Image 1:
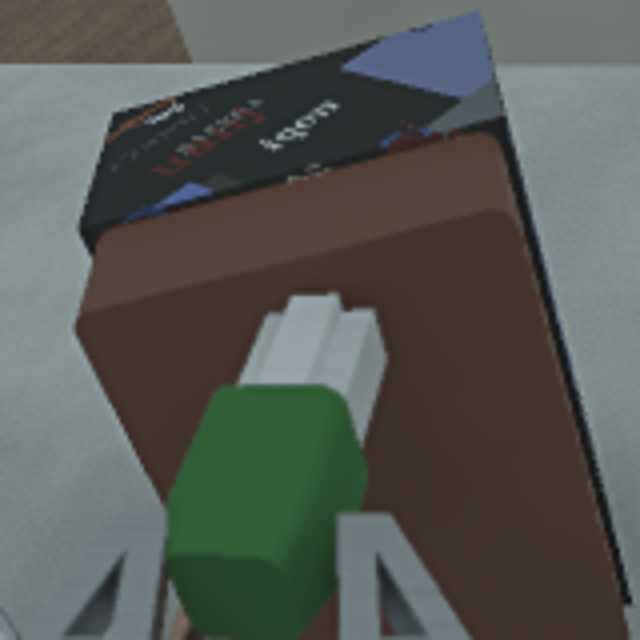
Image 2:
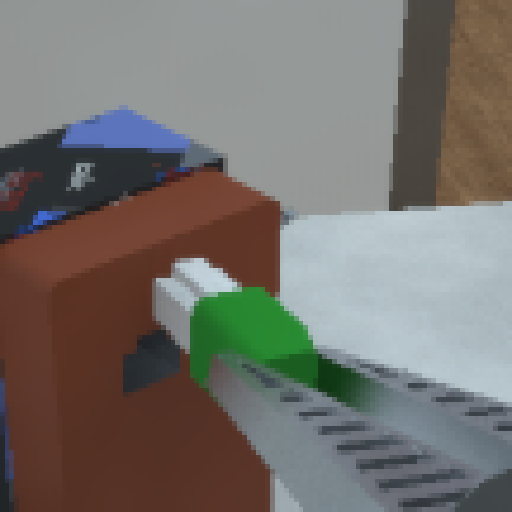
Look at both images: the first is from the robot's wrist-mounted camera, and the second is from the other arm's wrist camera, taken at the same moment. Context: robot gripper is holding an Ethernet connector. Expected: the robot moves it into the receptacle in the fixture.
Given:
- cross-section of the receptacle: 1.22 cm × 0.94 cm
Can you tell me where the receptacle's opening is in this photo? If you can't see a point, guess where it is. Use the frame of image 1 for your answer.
(304, 419)
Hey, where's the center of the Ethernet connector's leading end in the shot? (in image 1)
(327, 335)
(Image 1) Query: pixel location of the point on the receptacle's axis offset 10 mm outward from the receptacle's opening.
(302, 482)
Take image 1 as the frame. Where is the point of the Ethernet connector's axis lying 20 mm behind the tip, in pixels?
(278, 472)
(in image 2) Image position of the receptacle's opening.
(152, 364)
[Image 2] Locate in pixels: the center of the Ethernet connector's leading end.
(185, 292)
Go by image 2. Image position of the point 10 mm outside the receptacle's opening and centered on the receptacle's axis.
(189, 387)
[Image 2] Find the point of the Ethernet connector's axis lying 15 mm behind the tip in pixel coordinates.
(226, 331)
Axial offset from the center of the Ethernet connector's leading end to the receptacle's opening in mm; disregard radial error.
1.4 mm
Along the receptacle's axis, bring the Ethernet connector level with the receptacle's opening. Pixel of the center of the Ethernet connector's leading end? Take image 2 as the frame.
(180, 288)
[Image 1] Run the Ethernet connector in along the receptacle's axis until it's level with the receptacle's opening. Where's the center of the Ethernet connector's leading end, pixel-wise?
(327, 327)
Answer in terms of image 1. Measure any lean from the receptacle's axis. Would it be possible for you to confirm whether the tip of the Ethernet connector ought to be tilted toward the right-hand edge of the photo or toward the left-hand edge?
It ought to be tilted toward the left-hand edge.
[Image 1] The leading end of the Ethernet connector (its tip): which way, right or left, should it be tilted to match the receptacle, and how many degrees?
Left, 13°
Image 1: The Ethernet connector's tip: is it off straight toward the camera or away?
Toward, by 4°.
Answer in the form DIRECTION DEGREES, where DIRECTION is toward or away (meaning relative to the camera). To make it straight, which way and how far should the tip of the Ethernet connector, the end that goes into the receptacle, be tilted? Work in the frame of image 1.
away 4
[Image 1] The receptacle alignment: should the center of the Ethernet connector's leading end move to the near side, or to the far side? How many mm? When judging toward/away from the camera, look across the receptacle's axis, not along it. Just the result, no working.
12.8 mm to the far side
